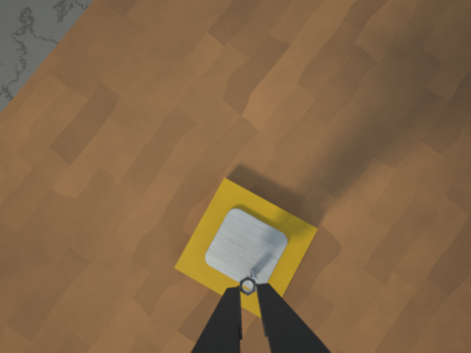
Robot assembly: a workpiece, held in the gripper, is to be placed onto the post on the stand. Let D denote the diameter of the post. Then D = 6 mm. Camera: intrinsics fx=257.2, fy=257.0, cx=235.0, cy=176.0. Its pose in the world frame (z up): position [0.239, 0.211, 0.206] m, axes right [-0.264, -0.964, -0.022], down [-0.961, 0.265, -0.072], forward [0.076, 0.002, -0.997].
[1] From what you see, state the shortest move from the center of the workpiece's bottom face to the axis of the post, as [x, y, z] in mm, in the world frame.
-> [-2.1, -3.3, 0.0]

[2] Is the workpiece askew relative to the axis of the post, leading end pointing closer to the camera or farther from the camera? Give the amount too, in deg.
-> Unclear from this view: probably between 1 deg farther and 31 deg farther. I'd look again from closer, or from another side.

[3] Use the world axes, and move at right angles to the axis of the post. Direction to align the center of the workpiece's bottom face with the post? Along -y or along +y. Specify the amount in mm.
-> 3.3 mm -y

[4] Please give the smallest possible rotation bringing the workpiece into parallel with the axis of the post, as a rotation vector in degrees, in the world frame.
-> [0, -6, 0]

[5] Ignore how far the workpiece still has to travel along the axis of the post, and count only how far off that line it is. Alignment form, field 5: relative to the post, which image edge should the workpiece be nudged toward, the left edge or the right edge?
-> Right edge

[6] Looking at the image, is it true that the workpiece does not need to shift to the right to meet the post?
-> No

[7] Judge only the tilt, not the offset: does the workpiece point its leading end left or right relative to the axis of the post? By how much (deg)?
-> Unclear from this view: probably between 18 deg left and 12 deg right. I'd look again from closer, or from another side.

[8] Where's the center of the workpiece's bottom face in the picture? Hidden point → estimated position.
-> x=247, y=284

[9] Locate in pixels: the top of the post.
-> x=253, y=281

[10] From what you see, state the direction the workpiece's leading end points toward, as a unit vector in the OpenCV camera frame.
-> [0.05, 0.17, 0.98]

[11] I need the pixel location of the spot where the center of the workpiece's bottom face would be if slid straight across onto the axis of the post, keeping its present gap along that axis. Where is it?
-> x=253, y=286

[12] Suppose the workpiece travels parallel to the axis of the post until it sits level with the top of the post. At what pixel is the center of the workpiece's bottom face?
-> x=247, y=279

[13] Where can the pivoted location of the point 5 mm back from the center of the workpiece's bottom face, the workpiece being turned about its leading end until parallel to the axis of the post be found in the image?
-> x=248, y=287
